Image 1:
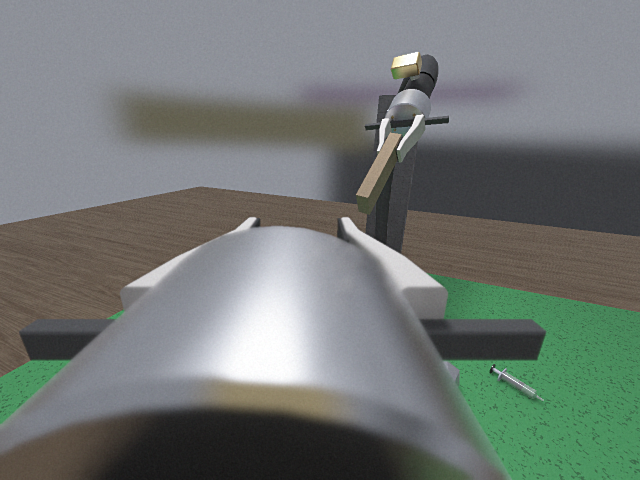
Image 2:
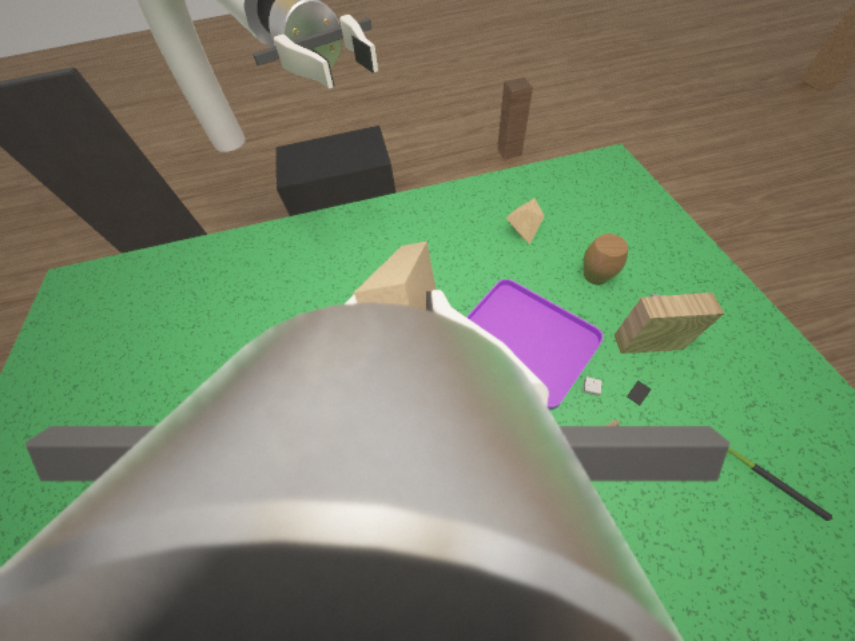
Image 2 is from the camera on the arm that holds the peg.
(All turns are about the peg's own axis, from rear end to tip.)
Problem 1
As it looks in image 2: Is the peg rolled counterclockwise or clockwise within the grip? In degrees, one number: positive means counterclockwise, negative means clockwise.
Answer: 11
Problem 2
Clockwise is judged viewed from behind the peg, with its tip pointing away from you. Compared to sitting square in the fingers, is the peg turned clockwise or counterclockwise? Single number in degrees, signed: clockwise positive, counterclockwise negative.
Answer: -11
